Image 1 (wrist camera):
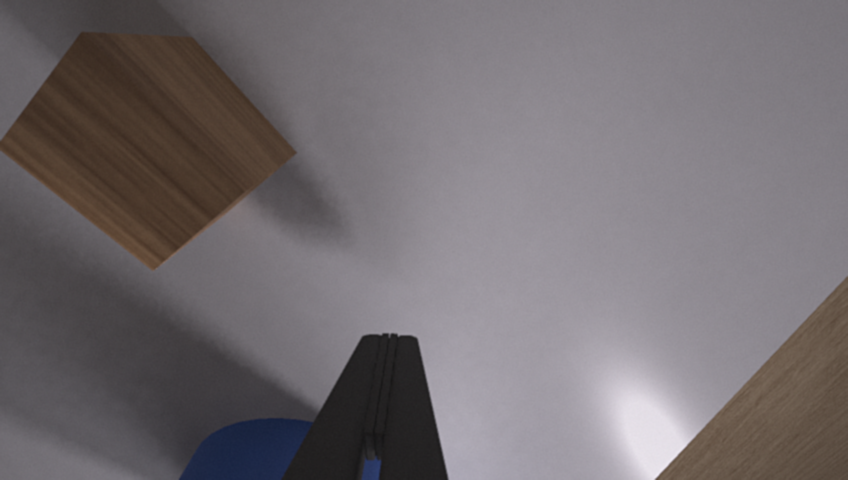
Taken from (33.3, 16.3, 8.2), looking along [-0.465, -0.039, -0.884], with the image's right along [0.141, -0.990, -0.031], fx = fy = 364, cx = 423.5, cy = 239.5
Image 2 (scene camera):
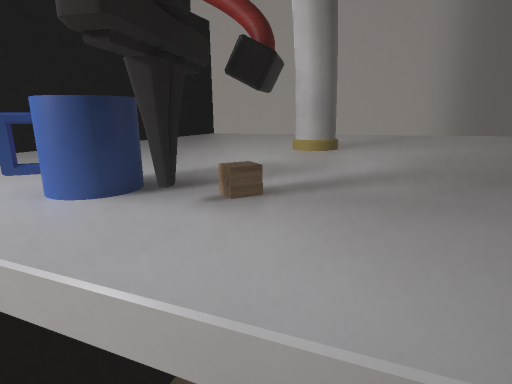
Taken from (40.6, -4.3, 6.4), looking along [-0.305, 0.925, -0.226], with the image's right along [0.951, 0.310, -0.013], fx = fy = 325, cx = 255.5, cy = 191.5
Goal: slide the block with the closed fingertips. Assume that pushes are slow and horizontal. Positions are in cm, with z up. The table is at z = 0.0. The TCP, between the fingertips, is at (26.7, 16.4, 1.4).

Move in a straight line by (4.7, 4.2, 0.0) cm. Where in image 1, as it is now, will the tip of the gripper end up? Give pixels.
(187, 127)

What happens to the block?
It slides, and turns counterclockwise by about 20° (seen from above).
